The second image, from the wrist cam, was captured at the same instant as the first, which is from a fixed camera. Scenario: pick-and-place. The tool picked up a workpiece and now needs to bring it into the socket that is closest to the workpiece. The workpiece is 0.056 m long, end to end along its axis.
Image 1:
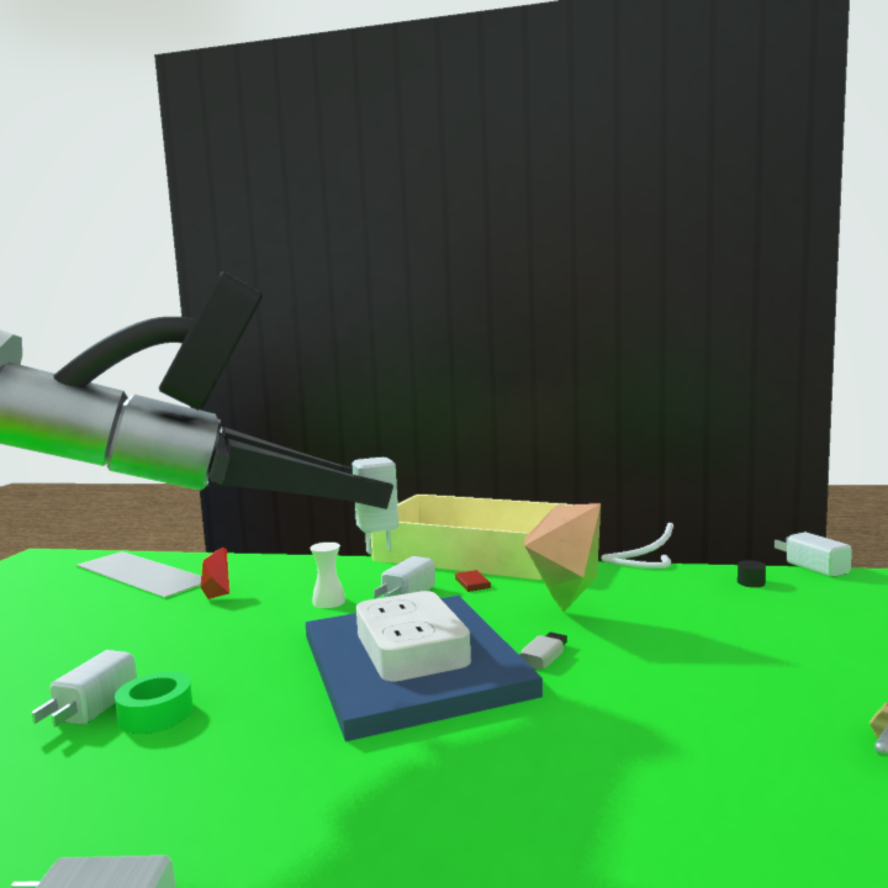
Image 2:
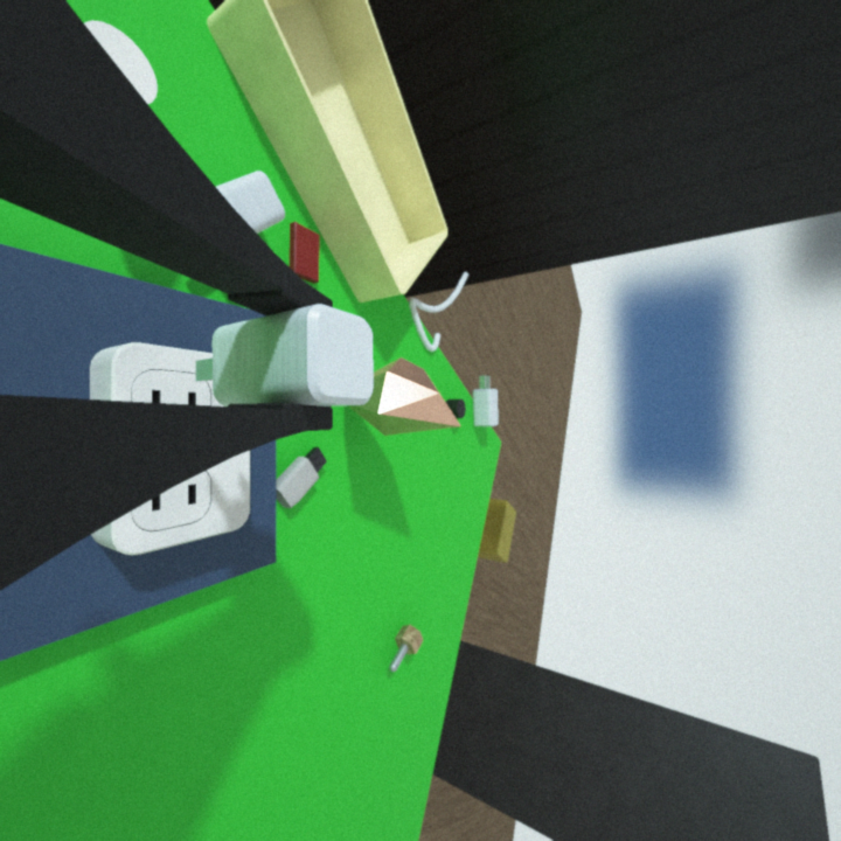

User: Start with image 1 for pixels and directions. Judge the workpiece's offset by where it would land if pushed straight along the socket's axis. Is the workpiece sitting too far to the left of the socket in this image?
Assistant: Yes
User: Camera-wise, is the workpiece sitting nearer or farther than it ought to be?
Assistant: farther
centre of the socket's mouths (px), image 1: x=392, y=608
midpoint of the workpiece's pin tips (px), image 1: x=379, y=551
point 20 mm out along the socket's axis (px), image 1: x=390, y=576
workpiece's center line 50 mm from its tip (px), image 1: x=374, y=470
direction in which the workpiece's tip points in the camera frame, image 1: [0.05, 0.99, 0.16]
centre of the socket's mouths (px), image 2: x=174, y=401
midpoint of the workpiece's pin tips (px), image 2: x=217, y=373
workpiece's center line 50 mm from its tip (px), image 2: x=330, y=359
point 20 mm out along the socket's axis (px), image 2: x=204, y=399
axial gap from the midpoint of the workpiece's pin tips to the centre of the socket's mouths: 34.2 mm
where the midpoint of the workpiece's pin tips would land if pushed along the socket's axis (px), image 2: x=163, y=379
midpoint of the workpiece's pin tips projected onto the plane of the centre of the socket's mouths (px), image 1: x=382, y=604
